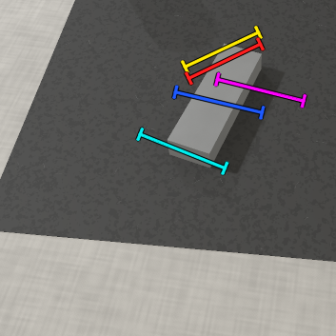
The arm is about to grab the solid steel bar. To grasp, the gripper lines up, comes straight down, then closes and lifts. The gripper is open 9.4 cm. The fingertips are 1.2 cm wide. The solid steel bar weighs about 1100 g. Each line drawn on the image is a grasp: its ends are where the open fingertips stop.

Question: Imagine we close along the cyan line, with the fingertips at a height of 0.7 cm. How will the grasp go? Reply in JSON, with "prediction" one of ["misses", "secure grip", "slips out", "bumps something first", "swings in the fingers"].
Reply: {"prediction": "swings in the fingers"}
